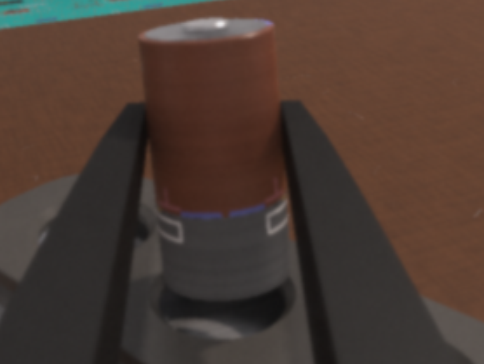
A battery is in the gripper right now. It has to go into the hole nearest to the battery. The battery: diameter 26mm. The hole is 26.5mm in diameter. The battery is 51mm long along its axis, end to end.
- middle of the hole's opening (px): (222, 291)
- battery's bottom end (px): (227, 272)
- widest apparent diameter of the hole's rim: 129 px
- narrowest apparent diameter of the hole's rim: 76 px
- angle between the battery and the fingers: 100°
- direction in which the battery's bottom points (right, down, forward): [0.09, 0.97, 0.21]
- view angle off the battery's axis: 65°
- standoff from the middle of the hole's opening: 4.7 mm
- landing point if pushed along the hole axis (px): (227, 291)
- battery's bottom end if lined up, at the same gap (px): (221, 272)
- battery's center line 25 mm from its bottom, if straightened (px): (224, 161)

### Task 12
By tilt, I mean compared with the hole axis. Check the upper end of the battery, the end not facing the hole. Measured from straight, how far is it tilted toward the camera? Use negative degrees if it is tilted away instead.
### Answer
-9°

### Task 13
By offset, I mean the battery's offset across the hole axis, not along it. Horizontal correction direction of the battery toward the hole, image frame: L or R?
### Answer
L

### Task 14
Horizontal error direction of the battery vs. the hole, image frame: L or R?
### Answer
R

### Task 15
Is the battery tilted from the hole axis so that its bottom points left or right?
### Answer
right

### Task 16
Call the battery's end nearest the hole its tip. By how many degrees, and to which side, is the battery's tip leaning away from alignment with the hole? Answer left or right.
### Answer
3 degrees, right
